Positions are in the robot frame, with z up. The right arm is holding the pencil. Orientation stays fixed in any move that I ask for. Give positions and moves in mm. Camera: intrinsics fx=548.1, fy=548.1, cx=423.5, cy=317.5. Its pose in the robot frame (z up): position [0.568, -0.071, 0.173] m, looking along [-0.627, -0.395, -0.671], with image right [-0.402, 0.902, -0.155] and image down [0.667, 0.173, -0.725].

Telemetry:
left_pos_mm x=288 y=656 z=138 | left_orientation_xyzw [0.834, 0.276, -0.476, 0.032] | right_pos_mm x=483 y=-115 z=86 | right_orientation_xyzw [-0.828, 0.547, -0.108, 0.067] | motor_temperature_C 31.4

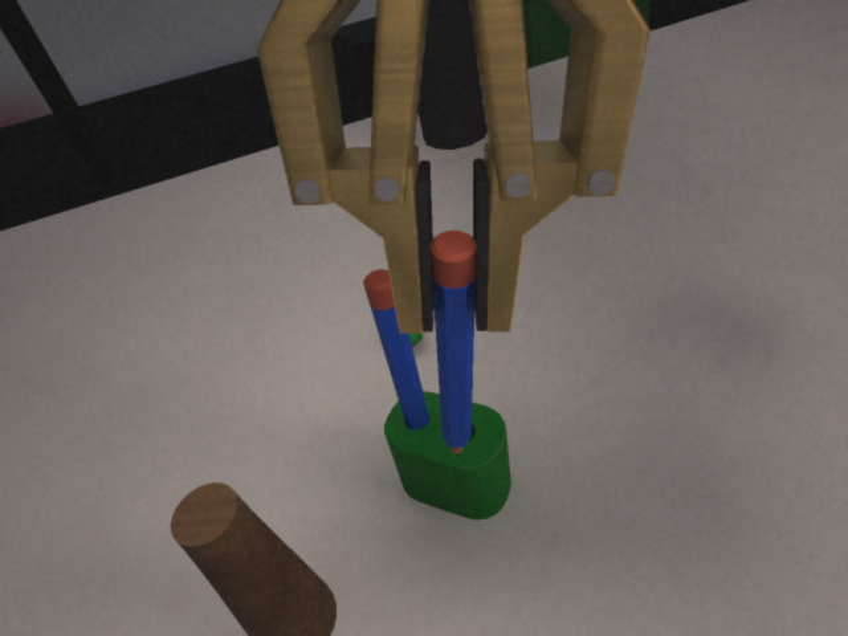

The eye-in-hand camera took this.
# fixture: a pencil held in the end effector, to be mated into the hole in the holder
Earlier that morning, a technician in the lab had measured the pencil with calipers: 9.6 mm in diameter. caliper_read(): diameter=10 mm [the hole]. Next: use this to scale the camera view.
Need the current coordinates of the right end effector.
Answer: x=483 y=-115 z=86
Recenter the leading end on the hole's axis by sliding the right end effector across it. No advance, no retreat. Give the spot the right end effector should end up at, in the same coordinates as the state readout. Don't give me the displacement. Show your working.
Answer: Now at x=483 y=-115 z=86
Move by x=-13 y=-4 z=0
x: 483 - 13 = 470
y: -115 - 4 = -119
z: 86 + 0 = 86
Answer: x=470 y=-119 z=86
